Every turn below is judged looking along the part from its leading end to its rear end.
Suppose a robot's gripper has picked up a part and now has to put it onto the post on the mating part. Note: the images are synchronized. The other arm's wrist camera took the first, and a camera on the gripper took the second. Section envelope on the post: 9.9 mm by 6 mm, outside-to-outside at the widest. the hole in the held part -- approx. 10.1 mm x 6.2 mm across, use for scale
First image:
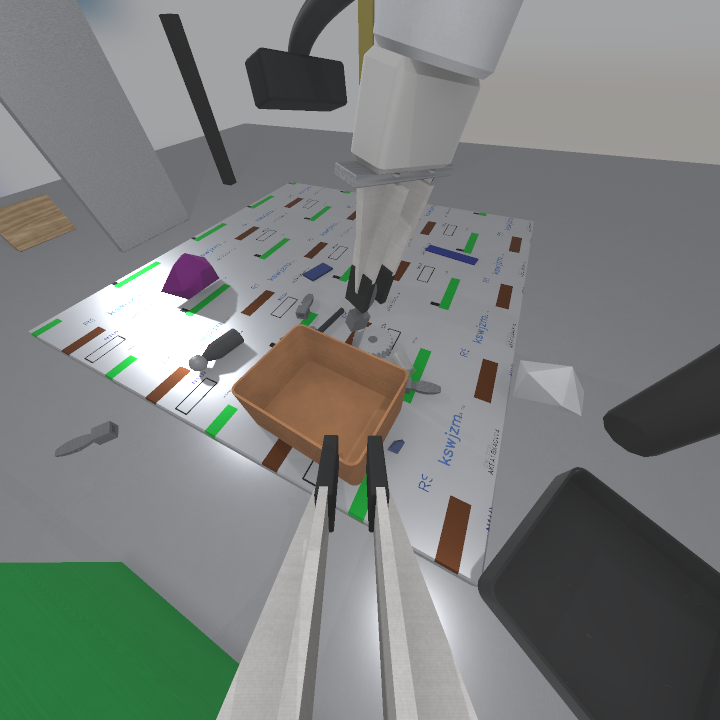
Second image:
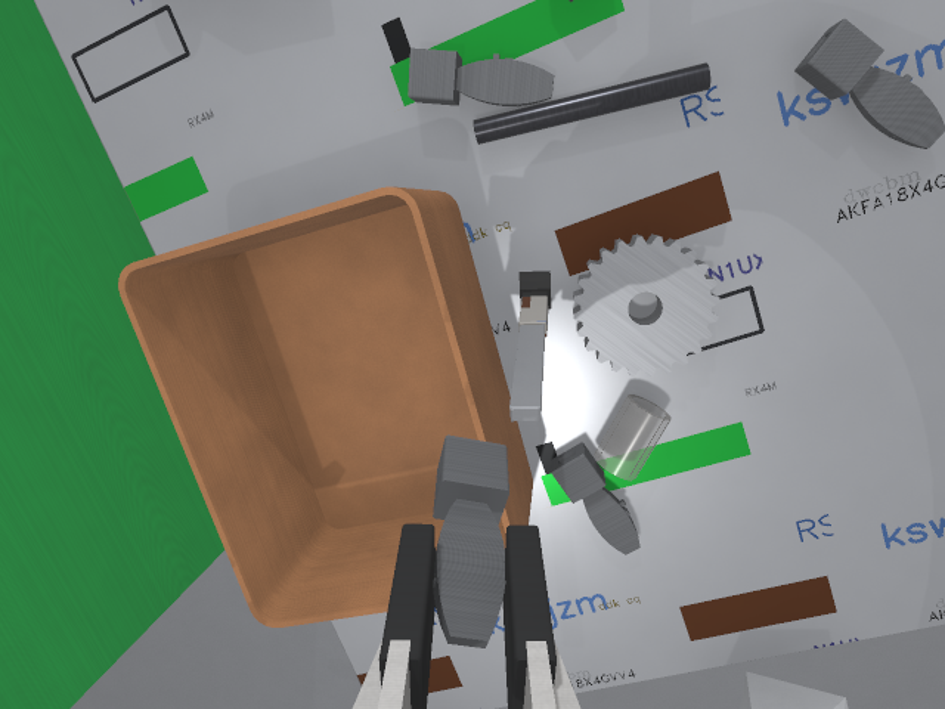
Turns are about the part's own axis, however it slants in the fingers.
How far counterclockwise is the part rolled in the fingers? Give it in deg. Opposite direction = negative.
12
